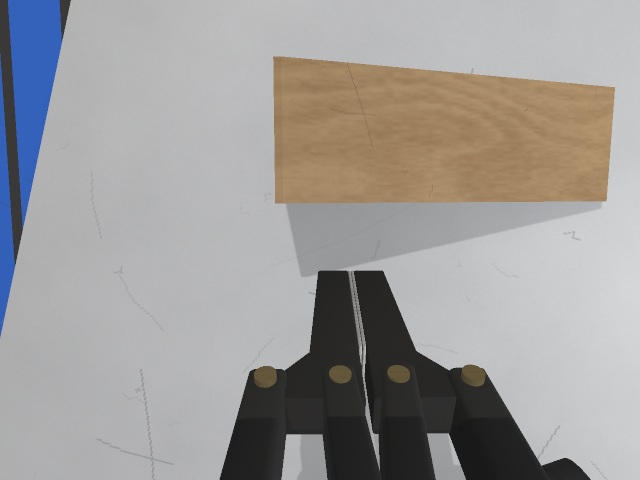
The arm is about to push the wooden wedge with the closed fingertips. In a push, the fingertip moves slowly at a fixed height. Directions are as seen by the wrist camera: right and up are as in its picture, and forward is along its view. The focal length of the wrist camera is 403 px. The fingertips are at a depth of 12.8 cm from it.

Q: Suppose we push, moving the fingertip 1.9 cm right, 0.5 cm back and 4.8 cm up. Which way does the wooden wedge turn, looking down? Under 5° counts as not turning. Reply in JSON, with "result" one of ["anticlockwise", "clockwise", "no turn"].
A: {"result": "no turn"}

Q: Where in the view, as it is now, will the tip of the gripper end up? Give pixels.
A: (415, 130)

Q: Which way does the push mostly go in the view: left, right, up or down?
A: up

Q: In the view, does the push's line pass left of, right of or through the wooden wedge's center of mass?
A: Through it
